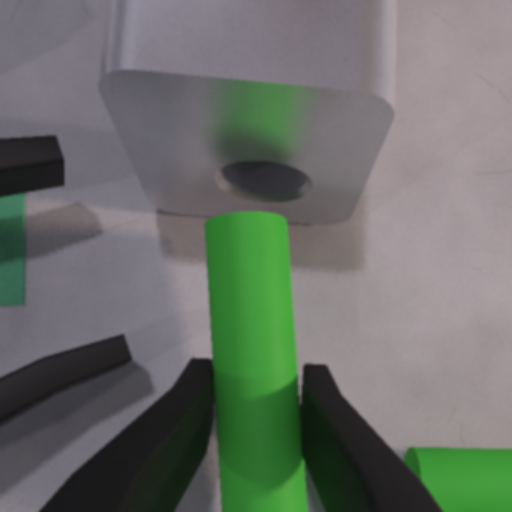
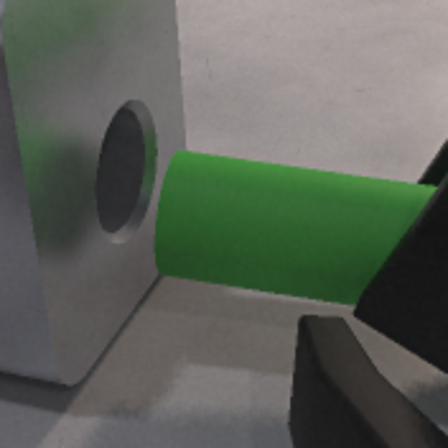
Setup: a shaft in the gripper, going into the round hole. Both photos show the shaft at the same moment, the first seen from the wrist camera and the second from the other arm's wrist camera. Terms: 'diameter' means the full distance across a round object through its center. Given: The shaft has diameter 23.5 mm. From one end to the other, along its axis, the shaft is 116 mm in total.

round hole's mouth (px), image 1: (264, 183)
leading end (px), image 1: (245, 223)
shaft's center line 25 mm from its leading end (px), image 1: (251, 310)
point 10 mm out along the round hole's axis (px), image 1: (262, 217)
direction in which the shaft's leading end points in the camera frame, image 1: [-0.07, -0.99, 0.07]
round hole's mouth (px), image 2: (128, 172)
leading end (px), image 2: (172, 213)
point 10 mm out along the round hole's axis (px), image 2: (176, 179)
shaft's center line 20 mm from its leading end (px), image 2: (277, 229)
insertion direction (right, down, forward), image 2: [-0.95, -0.16, 0.29]
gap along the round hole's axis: 11 mm
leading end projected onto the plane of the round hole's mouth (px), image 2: (120, 205)
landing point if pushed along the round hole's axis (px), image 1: (248, 188)

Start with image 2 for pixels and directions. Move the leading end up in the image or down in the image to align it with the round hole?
up

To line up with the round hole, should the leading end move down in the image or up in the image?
up

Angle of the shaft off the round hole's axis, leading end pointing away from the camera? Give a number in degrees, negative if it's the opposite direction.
-8

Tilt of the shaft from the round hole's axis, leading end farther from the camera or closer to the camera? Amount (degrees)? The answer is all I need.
8° closer

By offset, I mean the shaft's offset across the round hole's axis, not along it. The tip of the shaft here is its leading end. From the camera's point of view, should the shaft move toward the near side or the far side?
Toward the far side.

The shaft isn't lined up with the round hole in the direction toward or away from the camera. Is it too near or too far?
Too near
